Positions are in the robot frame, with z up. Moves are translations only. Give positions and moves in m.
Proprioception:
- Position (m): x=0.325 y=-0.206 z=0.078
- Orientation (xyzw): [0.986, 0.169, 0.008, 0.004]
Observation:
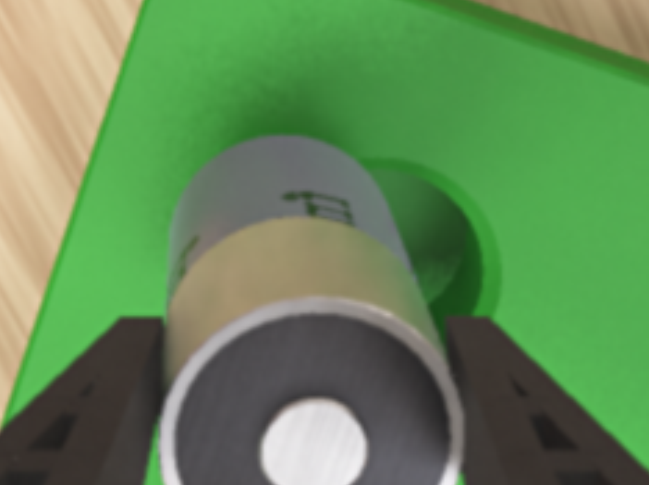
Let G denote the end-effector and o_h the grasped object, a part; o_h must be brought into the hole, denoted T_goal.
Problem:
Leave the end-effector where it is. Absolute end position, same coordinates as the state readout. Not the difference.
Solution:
x=0.325 y=-0.206 z=0.078
